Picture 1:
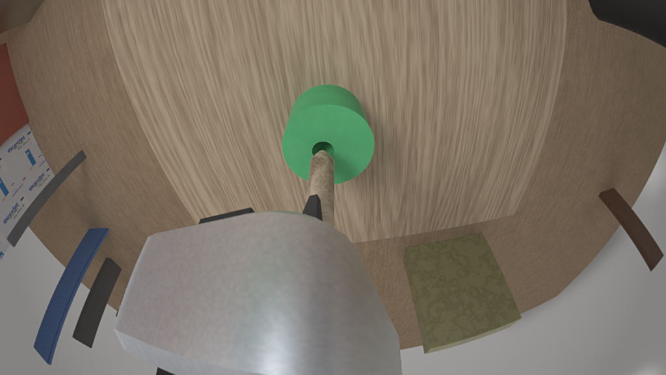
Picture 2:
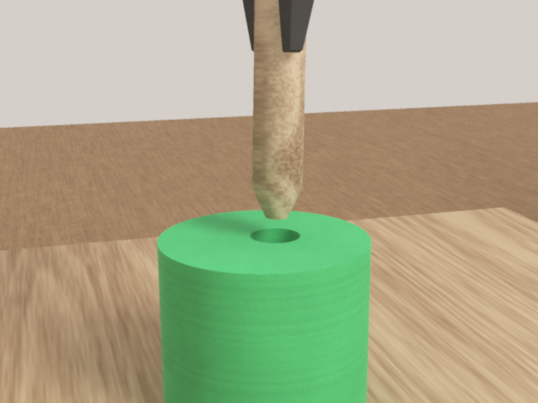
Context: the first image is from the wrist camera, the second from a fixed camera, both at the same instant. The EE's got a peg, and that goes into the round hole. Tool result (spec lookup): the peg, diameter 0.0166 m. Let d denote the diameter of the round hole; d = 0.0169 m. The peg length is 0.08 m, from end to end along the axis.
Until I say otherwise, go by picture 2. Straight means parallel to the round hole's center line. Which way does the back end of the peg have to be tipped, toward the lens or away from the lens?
Toward the lens
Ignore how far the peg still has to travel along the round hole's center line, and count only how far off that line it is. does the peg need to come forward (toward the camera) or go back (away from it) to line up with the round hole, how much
back, 1.4 mm
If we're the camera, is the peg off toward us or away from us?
toward us
